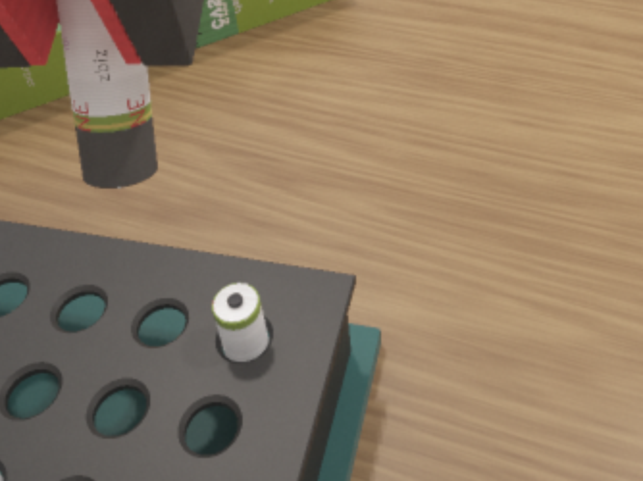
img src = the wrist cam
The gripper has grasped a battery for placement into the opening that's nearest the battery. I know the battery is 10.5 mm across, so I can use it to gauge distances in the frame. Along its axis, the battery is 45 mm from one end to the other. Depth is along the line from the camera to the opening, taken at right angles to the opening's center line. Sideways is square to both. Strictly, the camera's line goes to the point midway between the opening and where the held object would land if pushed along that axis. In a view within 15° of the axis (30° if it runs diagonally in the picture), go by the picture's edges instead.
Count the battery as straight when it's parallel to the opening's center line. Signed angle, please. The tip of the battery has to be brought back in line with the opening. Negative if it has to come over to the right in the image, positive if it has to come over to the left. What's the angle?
-11°
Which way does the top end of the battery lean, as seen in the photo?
Right
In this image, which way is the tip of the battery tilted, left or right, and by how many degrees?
Left, 11 degrees
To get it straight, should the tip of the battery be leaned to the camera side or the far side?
Lean it 19° to the far side.
